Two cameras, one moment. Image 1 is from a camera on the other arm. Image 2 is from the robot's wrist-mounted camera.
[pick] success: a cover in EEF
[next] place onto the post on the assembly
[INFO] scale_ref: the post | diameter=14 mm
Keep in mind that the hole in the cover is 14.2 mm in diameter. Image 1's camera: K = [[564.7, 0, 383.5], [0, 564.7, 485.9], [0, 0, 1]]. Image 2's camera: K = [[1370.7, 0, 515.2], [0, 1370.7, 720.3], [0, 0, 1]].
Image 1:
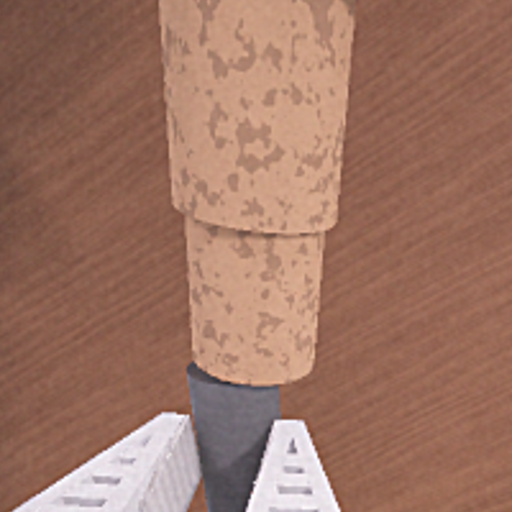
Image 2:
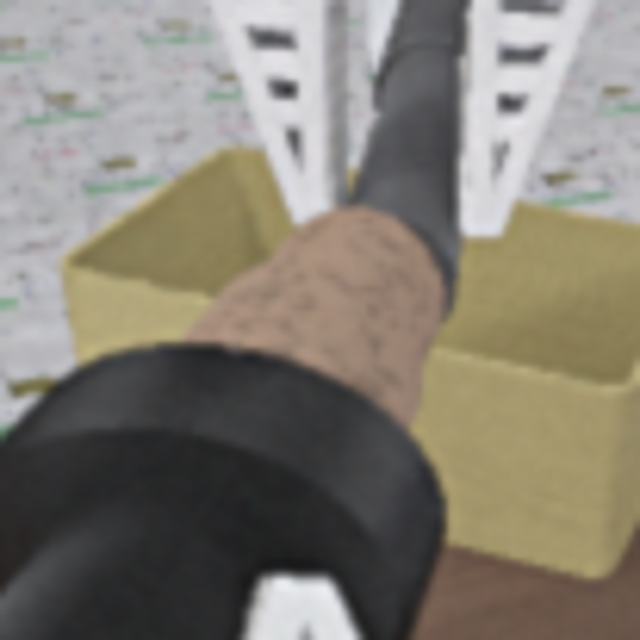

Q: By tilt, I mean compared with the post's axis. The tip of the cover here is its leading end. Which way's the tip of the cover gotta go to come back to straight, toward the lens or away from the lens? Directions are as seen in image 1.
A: Toward
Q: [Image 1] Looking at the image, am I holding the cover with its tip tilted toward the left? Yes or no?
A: Yes
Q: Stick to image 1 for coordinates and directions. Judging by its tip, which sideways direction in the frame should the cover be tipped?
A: Right
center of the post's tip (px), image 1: [232, 367]
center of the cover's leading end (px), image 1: [254, 358]
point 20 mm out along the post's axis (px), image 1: [218, 228]
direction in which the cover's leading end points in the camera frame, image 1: [-0.15, 0.79, 0.60]
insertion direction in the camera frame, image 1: [-0.04, 0.84, 0.54]
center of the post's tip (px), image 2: [391, 283]
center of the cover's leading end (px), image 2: [359, 294]
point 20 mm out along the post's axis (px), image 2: [373, 368]
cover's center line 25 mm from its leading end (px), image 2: [301, 386]
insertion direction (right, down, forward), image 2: [0.02, -0.65, 0.76]
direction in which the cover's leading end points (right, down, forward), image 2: [0.12, -0.59, 0.80]
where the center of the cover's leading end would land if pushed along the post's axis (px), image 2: [360, 289]
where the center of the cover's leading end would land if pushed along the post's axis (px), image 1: [255, 366]
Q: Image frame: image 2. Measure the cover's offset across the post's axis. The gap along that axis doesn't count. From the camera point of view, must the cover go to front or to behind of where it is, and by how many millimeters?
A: To front, 2 mm
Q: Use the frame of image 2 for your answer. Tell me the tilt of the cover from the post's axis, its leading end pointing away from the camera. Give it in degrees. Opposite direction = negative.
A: +2
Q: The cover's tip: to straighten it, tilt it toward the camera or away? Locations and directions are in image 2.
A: Toward, by 2°.
